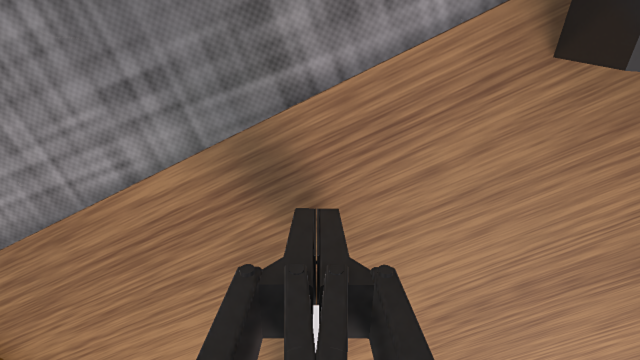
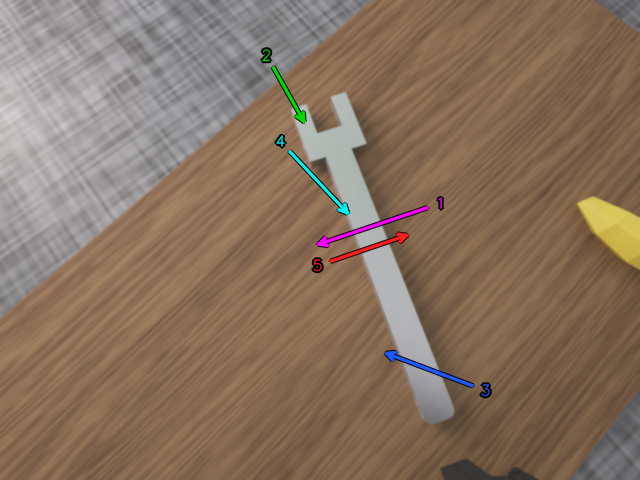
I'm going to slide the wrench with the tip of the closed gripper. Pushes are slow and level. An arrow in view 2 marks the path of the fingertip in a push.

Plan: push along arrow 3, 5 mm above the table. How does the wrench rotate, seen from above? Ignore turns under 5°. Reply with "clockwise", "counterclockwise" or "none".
clockwise
